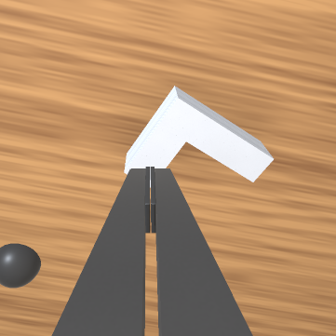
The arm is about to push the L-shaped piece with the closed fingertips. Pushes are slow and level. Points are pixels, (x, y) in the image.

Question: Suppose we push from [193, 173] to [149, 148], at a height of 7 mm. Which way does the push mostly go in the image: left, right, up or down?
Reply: left

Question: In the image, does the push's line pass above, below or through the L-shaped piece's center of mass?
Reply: Below it

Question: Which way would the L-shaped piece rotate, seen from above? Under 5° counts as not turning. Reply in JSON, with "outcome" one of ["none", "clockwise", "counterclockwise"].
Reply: {"outcome": "clockwise"}
